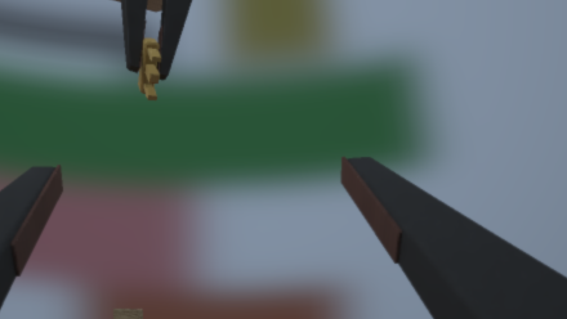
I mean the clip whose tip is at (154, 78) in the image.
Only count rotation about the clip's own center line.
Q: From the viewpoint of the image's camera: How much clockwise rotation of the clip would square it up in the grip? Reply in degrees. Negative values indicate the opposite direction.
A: 12
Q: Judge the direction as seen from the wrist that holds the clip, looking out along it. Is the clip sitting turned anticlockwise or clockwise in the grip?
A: Clockwise
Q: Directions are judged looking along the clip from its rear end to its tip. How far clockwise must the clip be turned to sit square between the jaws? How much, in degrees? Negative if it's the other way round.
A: -12
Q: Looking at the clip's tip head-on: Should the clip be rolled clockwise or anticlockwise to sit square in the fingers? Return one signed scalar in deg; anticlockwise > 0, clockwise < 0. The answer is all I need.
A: -12
